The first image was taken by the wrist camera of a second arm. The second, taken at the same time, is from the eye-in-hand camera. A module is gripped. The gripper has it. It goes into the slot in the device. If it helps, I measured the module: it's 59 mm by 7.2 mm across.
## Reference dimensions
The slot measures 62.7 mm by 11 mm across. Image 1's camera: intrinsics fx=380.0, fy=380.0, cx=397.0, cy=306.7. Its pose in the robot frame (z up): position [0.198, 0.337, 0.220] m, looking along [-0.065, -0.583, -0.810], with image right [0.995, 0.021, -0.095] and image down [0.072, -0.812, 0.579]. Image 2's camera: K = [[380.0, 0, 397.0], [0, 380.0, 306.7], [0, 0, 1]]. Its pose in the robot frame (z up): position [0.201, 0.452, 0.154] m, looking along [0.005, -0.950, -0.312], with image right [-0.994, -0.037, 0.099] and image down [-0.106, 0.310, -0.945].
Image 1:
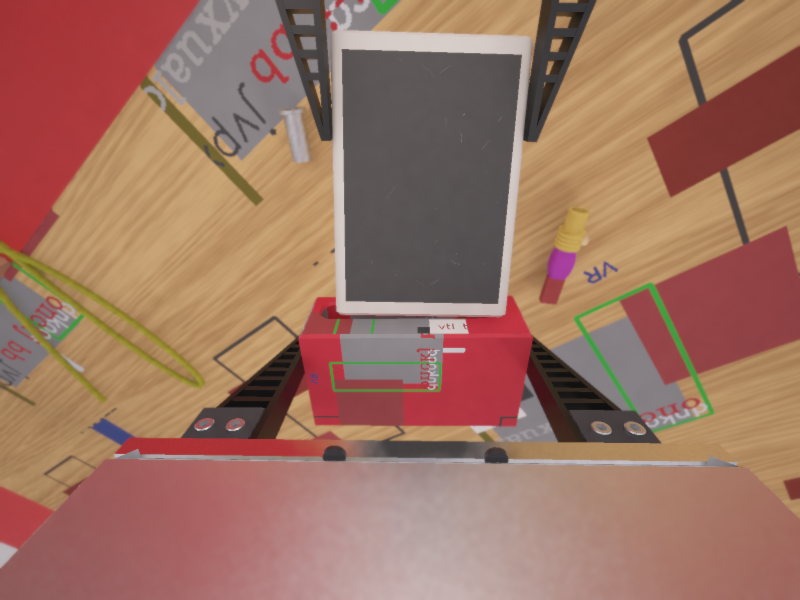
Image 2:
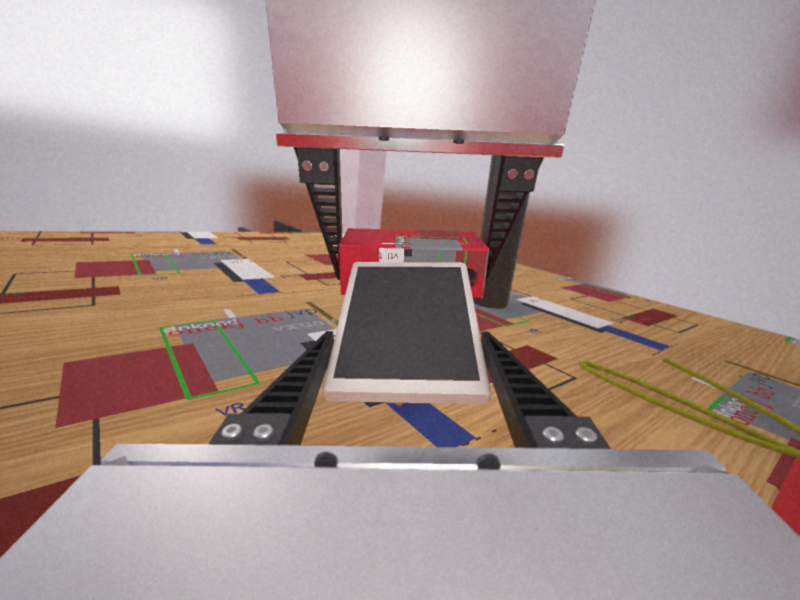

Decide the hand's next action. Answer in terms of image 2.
Tilt the module's tail end 5° right and 14° towards the camera, pivoting on its leading end. Turn it 2° clockwise, as seen from its tail end. Shift the module 3.8 mm right and 7.4 mm away from the camera. Then push it straight in.
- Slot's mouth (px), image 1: (406, 309)
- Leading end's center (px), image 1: (420, 313)
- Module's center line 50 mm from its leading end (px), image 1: (426, 162)
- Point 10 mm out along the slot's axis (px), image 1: (406, 285)
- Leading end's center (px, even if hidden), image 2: (409, 267)
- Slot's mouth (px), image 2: (418, 278)
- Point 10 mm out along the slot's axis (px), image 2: (419, 284)
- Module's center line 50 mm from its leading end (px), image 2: (407, 331)
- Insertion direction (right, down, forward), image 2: [-0.01, -0.40, 0.92]
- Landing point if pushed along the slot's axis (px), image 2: (409, 266)
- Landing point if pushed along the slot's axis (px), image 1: (420, 318)

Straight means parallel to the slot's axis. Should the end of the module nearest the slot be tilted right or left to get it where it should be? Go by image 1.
right

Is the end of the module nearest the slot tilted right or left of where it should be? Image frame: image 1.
left

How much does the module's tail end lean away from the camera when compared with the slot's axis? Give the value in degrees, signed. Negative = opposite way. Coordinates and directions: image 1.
+15

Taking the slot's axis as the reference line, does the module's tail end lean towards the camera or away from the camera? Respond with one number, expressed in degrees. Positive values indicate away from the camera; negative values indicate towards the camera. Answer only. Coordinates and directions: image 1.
+15
